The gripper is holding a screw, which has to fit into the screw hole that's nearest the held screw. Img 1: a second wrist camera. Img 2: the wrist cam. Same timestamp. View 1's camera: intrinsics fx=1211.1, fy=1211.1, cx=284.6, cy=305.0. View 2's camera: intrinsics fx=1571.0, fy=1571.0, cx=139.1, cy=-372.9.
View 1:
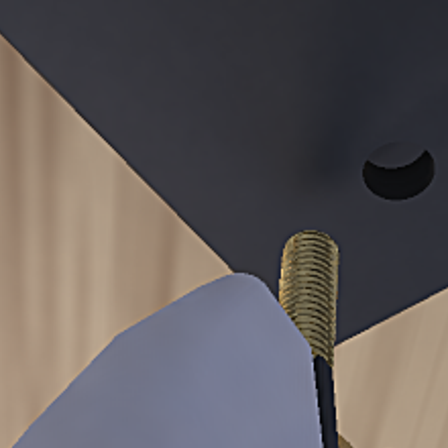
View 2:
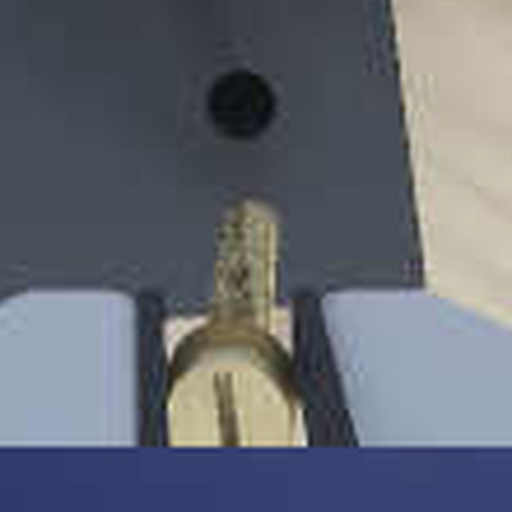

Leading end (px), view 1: (311, 251)
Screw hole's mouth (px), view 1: (398, 171)
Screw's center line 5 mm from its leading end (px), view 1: (308, 293)
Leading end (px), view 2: (250, 227)
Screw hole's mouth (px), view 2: (241, 105)
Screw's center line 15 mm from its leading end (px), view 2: (238, 328)
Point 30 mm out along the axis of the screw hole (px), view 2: (276, 271)
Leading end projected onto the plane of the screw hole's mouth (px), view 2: (246, 205)
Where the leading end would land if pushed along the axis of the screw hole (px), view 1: (309, 215)
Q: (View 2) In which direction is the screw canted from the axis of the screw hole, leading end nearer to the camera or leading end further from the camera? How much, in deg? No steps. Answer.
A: 1 degree nearer
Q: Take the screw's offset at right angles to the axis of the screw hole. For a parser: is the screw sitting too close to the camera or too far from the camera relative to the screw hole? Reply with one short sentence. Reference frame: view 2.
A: It is too far from the camera.
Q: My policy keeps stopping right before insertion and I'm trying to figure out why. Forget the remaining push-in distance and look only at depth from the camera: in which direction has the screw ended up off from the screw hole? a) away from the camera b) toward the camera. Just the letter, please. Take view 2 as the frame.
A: a
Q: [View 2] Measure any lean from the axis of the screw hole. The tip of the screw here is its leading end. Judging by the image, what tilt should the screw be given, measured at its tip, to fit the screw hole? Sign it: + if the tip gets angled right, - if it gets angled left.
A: -7°
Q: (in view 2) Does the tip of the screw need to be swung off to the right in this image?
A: No.
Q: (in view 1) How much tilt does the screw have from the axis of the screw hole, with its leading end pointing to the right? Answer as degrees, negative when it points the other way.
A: 4
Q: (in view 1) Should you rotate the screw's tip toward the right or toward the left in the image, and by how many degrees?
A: Toward the left, 4°
